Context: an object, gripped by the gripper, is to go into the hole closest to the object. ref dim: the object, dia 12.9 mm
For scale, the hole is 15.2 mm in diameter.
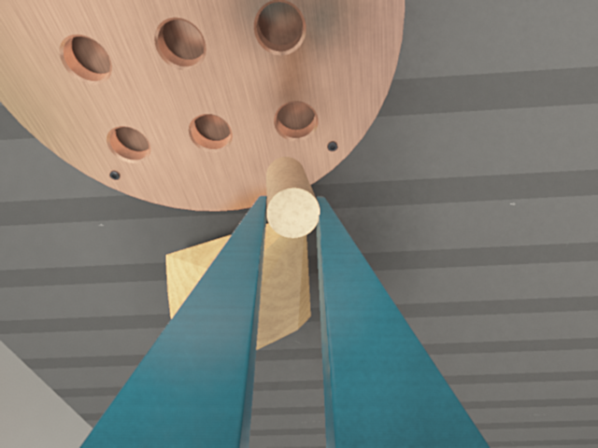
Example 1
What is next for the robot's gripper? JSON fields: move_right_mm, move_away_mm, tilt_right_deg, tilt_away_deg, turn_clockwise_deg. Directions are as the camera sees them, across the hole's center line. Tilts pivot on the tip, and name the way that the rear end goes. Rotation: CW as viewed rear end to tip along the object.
{"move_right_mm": 3.2, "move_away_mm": -4.3, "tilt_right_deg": -4, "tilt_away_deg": 22, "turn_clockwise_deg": 0}
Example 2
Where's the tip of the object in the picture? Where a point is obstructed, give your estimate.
(285, 175)
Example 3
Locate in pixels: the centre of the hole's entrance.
(296, 121)
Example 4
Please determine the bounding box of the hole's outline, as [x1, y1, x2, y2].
[276, 103, 315, 139]
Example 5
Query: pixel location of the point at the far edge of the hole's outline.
(295, 139)
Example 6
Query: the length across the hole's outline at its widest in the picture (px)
40 px
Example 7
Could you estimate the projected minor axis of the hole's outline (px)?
36 px
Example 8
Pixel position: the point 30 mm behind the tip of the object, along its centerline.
(291, 203)
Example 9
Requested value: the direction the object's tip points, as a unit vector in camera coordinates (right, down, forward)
[-0.08, -0.36, 0.93]
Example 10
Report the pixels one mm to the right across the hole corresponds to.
2.6
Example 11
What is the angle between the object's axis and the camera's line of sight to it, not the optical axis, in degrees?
14.3°
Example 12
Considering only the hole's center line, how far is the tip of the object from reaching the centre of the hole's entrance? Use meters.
0.029 m
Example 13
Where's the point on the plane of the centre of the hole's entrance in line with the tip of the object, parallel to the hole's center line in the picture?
(287, 131)
